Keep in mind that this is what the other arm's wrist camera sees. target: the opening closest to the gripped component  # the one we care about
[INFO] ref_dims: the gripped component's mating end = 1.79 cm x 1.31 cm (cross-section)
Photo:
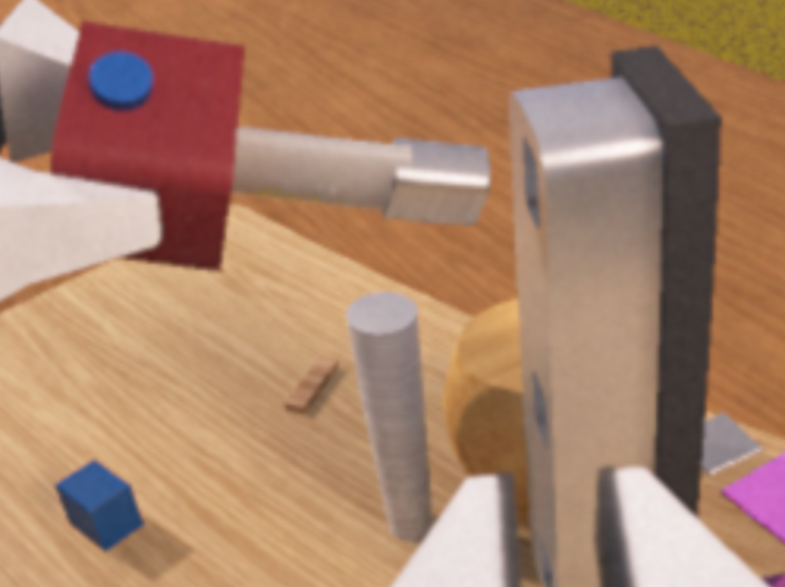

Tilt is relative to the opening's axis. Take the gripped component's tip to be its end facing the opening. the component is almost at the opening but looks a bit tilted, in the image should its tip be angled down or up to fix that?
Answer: its tip should be angled up.

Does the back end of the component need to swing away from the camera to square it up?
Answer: Yes

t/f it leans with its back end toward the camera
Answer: true
